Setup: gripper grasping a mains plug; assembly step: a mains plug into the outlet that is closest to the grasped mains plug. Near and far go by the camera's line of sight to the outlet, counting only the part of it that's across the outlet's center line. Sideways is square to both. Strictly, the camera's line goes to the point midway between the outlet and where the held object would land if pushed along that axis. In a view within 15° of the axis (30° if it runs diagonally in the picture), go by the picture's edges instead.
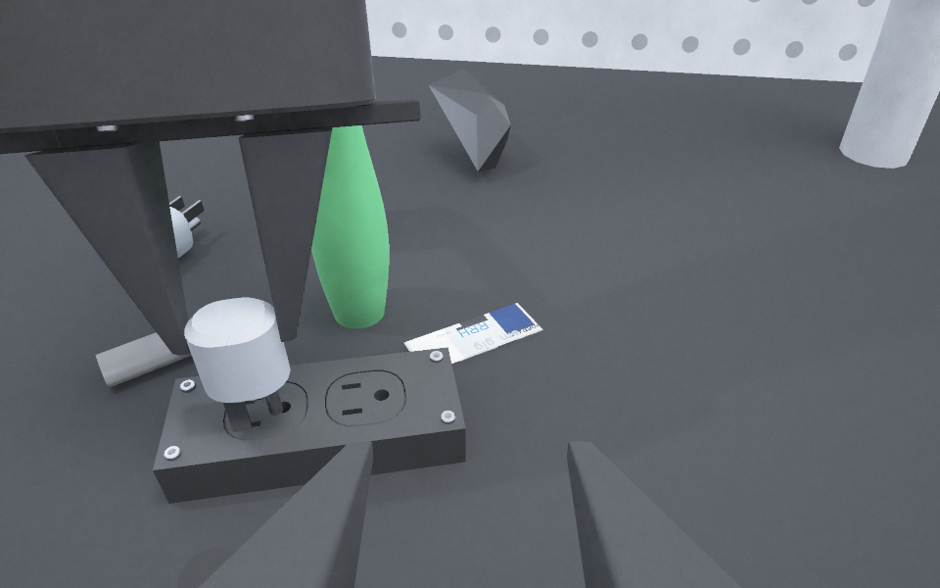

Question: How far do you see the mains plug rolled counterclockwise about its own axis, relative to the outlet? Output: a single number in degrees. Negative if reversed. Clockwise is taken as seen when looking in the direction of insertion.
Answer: 2
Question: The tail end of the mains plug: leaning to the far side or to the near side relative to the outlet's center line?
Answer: far side
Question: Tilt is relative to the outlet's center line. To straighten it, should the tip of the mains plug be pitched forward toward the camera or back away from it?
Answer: The tip should be pitched back away from the camera.
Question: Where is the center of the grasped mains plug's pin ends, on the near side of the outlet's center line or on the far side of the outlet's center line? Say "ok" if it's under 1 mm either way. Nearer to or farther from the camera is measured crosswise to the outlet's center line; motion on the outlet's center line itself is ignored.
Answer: near side
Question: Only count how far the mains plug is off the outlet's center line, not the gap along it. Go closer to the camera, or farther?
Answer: Farther.
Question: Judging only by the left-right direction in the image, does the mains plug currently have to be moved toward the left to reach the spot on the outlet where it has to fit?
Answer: No
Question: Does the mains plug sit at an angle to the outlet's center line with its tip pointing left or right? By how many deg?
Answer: right, 1 degree
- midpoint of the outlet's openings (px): x=266, y=409
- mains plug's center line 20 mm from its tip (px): x=246, y=372
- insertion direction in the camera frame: [0.00, 0.78, 0.62]
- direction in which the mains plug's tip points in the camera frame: [0.03, 0.81, 0.59]
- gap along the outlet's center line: 3 mm
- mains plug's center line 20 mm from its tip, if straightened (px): x=247, y=374
